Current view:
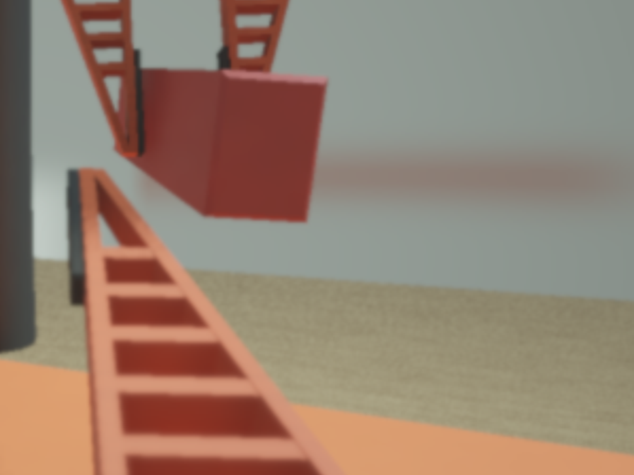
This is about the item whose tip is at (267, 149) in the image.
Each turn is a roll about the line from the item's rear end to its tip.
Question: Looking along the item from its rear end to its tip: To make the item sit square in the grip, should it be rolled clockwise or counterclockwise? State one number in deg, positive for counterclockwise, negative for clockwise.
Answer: -5.8
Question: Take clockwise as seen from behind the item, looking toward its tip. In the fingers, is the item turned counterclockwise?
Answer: yes
